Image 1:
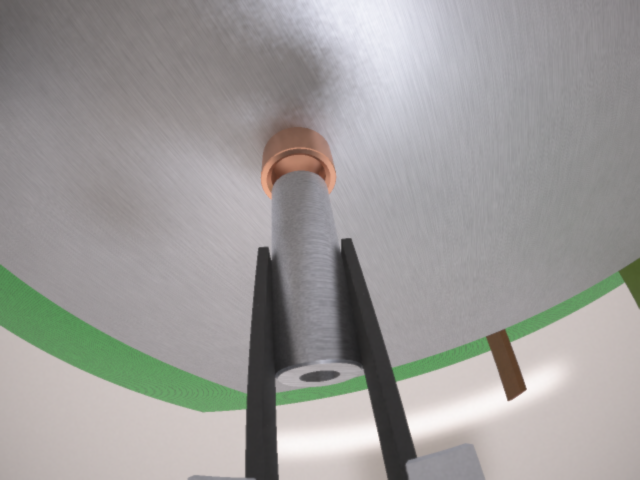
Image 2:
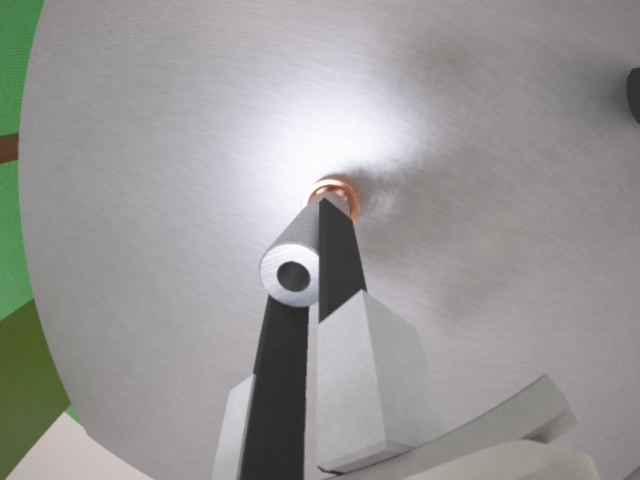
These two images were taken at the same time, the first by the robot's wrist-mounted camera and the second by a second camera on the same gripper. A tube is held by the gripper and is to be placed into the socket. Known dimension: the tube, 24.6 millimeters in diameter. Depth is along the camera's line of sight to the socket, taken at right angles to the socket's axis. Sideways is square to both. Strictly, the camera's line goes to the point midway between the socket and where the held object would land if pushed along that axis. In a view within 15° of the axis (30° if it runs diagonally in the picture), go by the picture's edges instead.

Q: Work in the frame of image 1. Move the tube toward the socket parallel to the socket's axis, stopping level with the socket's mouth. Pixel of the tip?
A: x=298, y=180
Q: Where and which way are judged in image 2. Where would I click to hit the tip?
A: x=328, y=212
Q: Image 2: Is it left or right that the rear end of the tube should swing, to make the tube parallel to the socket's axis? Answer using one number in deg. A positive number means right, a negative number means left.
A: 0
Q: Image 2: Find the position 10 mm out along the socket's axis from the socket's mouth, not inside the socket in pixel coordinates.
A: x=328, y=212
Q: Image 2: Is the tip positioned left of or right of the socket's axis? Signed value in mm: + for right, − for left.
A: 0.0
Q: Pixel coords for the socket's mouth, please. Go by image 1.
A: x=298, y=180
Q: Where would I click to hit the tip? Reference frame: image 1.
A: x=299, y=193
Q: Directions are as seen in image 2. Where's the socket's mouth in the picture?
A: x=330, y=208
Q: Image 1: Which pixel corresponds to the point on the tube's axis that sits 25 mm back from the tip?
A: x=304, y=235
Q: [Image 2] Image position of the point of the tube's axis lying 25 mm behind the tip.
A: x=320, y=226
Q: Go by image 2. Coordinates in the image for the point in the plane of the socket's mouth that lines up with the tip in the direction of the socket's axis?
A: x=330, y=208
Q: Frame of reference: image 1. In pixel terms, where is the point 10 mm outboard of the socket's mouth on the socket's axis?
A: x=299, y=194
